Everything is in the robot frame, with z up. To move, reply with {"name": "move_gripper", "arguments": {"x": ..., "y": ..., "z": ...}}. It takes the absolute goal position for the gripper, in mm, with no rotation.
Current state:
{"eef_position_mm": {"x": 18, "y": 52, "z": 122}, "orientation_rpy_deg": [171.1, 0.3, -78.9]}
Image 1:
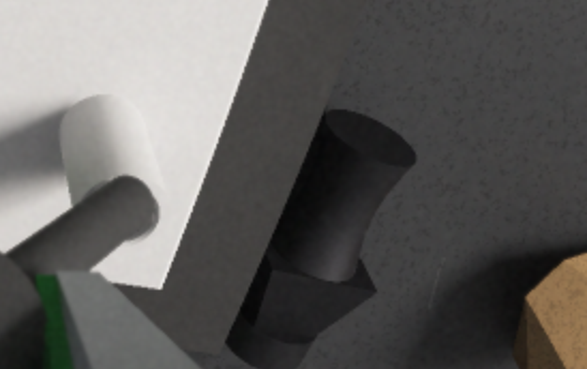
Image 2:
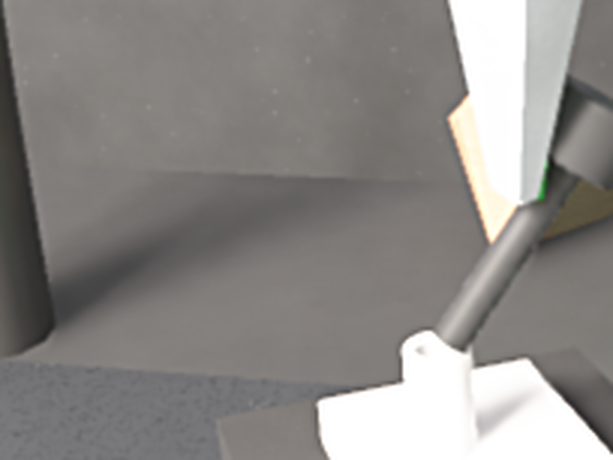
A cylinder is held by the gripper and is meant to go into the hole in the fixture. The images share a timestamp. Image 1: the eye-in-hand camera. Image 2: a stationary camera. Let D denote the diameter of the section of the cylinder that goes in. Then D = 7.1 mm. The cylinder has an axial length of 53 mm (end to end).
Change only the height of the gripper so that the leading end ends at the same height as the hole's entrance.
{"name": "move_gripper", "arguments": {"x": 18, "y": 52, "z": 119}}
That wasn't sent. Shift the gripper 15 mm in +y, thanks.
{"name": "move_gripper", "arguments": {"x": 18, "y": 67, "z": 122}}
